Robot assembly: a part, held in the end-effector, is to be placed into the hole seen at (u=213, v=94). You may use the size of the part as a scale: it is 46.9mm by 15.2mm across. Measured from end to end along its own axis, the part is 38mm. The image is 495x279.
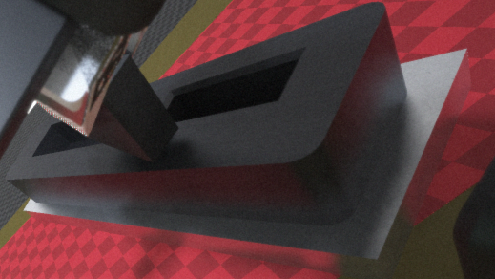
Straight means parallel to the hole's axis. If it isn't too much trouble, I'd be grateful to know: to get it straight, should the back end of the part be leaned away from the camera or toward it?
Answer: Away
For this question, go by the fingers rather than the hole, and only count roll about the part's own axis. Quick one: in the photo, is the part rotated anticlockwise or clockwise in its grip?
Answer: It's rotated clockwise in its grip.
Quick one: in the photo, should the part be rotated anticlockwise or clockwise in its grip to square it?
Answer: It should be rotated anticlockwise in its grip.
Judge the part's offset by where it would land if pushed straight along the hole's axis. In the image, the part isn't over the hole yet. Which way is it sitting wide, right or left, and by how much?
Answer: Left, 32.6 mm
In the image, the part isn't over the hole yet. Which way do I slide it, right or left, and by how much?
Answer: Right, 32.6 mm
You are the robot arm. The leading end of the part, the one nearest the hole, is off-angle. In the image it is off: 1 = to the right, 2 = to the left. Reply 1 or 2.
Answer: 2
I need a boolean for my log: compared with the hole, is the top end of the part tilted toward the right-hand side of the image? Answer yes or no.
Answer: yes
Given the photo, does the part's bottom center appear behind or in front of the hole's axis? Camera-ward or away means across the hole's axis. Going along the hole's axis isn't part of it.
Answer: Behind
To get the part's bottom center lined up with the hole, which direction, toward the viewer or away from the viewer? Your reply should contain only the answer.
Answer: Toward
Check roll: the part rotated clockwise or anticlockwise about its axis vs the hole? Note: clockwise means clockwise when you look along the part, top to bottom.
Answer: Clockwise
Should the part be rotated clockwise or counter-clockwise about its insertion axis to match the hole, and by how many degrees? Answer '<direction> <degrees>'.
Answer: counter-clockwise 15
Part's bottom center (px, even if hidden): x=126, y=134
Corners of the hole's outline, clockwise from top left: x=171, y=92, x=296, y=53, x=274, y=97, x=154, y=123
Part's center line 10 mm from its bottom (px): x=113, y=119
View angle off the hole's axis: 59°
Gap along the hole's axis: 6.7 mm
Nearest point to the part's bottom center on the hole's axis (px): x=204, y=80
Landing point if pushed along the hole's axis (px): x=135, y=144
